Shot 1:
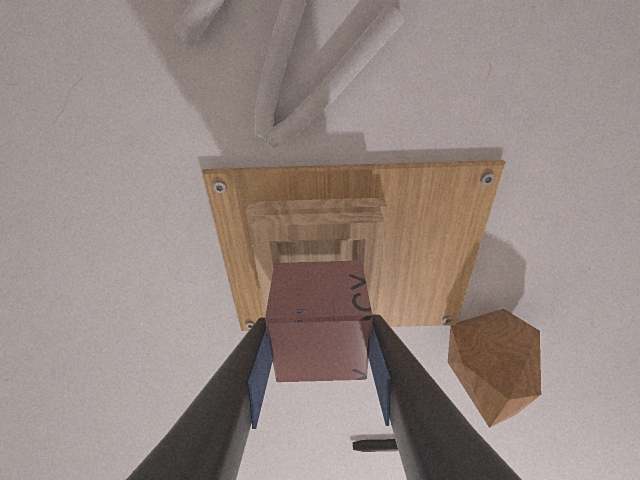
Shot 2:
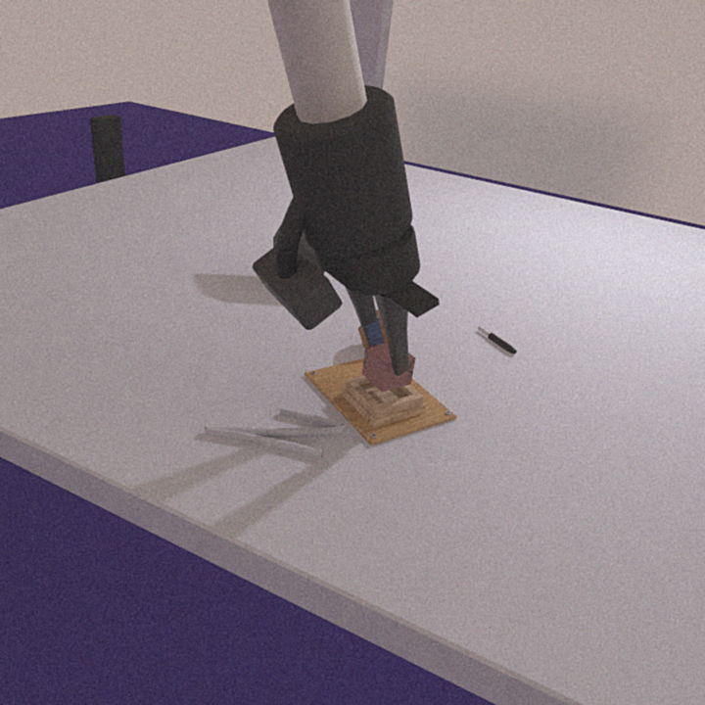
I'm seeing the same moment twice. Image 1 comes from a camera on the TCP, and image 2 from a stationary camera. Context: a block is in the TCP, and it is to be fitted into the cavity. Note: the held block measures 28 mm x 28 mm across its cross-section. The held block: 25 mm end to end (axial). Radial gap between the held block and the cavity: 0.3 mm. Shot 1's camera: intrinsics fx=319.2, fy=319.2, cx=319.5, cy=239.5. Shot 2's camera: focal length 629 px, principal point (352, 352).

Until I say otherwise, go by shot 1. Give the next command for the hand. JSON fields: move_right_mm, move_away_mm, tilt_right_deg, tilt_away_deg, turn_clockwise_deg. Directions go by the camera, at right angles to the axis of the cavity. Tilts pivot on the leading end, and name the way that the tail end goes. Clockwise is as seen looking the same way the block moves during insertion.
{"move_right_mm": 0.0, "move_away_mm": -0.2, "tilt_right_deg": 0, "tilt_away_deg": 0, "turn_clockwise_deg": 0}

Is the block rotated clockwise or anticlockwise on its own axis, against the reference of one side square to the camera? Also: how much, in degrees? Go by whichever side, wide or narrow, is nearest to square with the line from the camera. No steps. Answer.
Anticlockwise, 1°
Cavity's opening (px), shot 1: (318, 276)
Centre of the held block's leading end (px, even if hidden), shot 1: (319, 292)
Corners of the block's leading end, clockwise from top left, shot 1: (277, 263), (358, 260), (355, 317), (284, 319)
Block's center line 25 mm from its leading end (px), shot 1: (320, 353)
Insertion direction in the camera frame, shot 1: [-0.01, -0.56, 0.83]
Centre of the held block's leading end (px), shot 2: (386, 379)
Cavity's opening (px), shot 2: (384, 388)
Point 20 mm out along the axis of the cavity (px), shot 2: (388, 366)
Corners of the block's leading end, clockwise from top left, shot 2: (363, 374), (390, 368), (409, 384), (381, 392)
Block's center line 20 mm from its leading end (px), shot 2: (389, 357)
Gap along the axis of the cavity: 8.0 mm
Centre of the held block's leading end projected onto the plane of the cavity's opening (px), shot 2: (384, 388)
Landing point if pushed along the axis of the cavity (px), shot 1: (319, 277)
